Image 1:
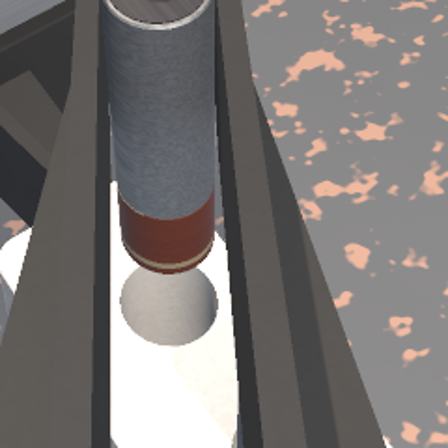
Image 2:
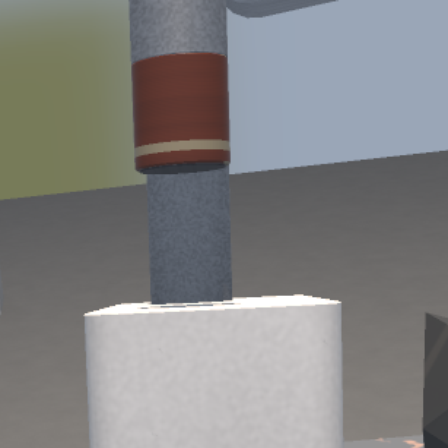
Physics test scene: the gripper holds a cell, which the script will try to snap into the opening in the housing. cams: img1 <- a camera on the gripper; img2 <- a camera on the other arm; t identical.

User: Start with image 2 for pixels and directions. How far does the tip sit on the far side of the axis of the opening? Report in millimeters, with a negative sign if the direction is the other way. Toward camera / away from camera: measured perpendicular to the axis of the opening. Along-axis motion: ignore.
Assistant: 0.0
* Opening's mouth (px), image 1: (168, 301)
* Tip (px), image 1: (167, 234)
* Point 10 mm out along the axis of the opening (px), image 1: (166, 258)
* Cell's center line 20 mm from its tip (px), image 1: (163, 132)
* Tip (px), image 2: (182, 169)
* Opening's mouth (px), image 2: (188, 305)
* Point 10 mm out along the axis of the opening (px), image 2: (185, 215)
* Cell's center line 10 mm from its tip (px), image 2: (179, 76)
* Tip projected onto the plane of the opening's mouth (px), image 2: (186, 305)
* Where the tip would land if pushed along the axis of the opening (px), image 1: (170, 301)

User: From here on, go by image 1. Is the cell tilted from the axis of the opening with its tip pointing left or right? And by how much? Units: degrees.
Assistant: 0 deg
